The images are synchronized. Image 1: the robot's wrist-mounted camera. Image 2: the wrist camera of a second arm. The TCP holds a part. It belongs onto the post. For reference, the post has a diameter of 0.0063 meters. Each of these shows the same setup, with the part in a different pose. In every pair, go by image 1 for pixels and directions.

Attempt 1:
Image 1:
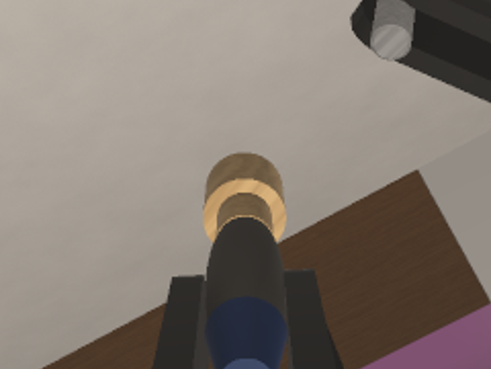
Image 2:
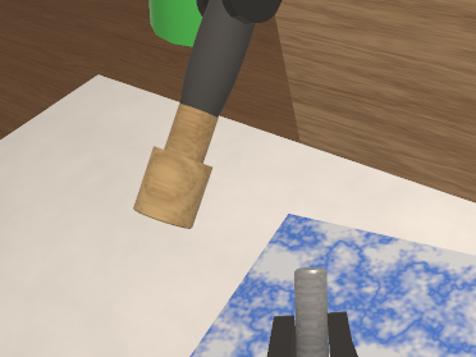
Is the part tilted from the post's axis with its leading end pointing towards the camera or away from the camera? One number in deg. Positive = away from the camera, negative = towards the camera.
20
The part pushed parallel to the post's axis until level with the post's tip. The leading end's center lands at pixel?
x=254, y=152
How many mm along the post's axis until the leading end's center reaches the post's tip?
10.2 mm

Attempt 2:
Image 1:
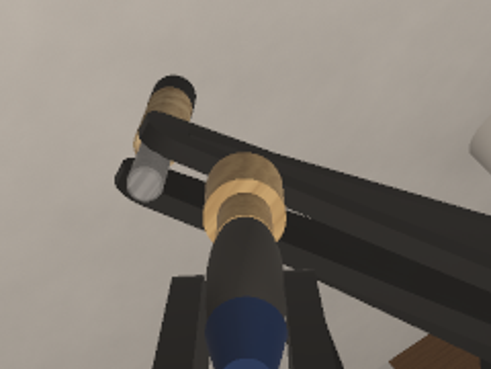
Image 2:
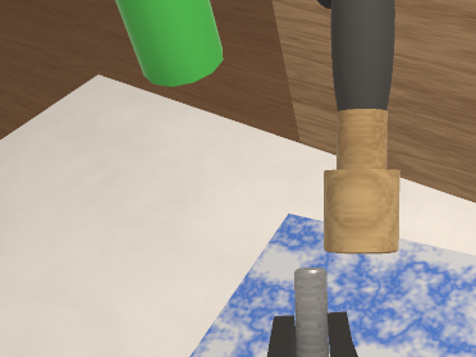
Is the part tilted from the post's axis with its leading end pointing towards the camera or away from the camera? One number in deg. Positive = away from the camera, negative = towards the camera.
1
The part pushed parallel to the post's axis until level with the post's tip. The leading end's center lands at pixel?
x=244, y=180
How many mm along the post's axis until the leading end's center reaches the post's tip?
4.1 mm

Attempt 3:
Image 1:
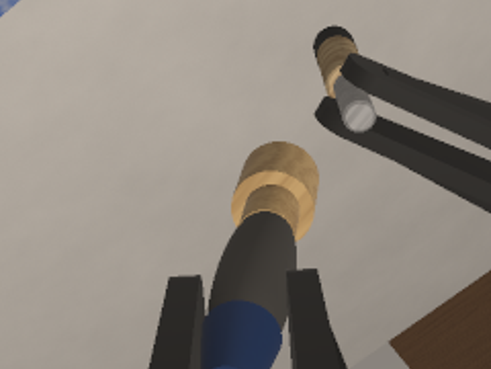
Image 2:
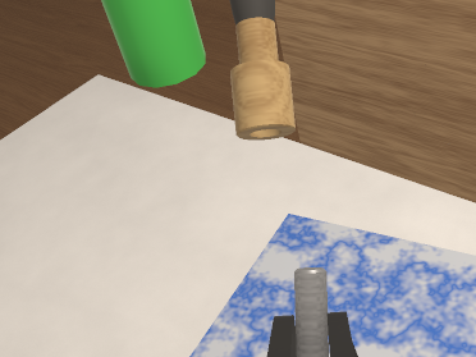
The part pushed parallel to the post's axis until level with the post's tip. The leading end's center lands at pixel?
x=274, y=125
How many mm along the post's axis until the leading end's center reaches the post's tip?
27.5 mm

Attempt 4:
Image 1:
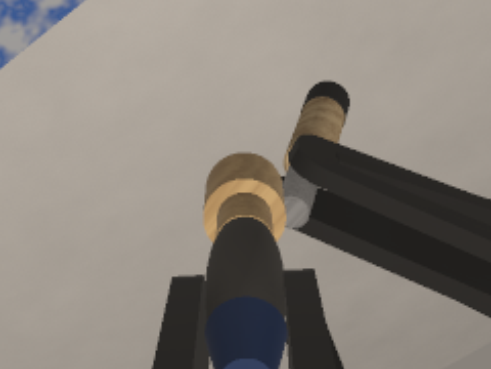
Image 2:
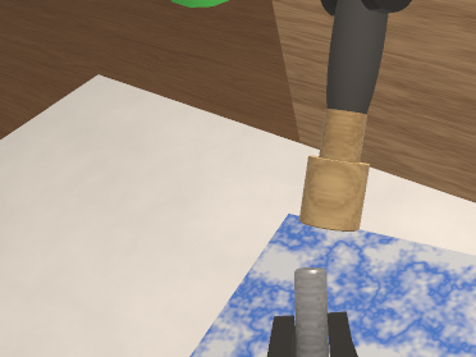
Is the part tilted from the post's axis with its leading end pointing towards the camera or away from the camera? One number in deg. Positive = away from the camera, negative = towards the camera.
9
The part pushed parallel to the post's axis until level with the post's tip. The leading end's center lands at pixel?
x=252, y=169
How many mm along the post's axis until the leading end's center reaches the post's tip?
7.9 mm

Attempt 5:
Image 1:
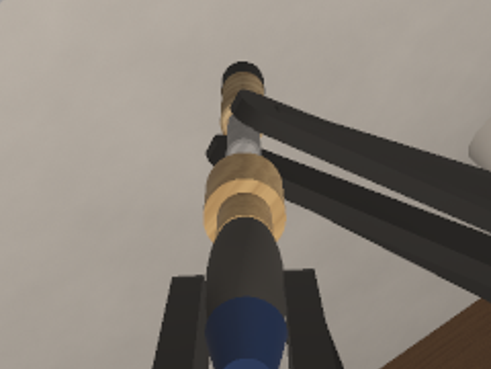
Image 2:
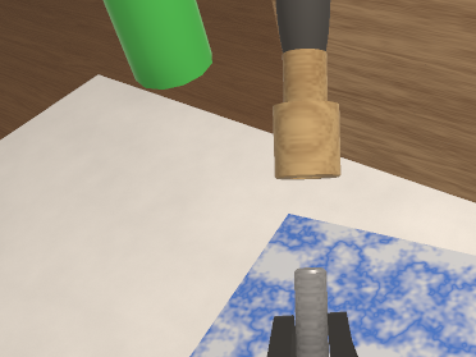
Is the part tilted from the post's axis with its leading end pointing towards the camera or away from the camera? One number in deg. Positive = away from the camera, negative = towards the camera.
0
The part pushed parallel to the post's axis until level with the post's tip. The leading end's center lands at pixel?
x=243, y=156
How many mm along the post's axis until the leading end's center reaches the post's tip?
17.3 mm

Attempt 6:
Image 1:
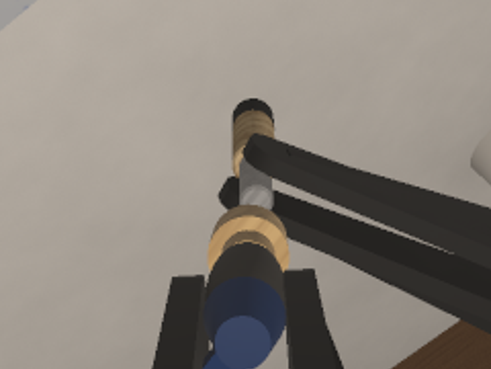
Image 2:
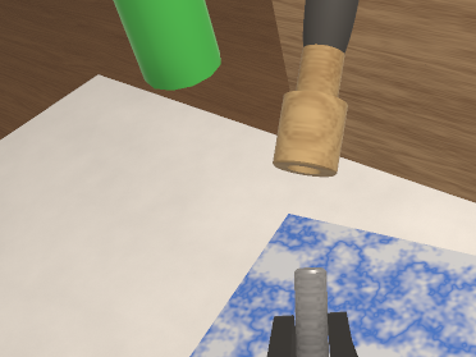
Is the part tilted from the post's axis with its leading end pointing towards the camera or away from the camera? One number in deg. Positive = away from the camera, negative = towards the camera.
13
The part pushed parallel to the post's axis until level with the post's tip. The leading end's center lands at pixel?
x=248, y=202
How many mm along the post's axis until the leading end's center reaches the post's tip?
18.9 mm
